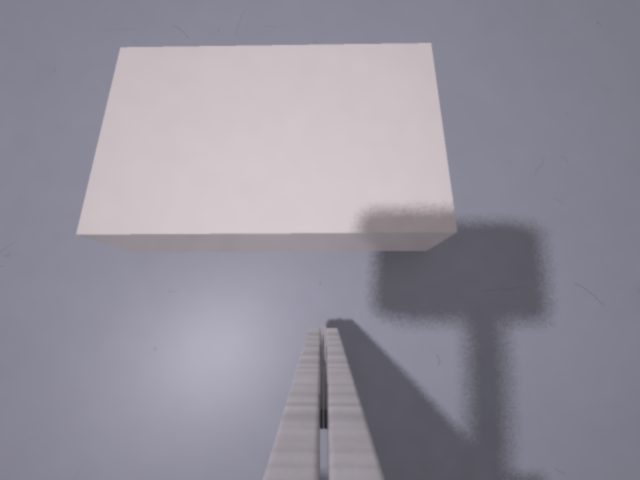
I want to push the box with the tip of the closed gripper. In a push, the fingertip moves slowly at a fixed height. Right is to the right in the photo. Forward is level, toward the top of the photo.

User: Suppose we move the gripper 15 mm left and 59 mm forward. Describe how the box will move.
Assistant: It slides along with almost no turn.

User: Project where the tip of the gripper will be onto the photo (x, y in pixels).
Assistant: (288, 196)

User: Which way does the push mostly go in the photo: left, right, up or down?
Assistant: up

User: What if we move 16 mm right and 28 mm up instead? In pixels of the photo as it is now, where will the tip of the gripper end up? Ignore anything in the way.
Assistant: (377, 343)
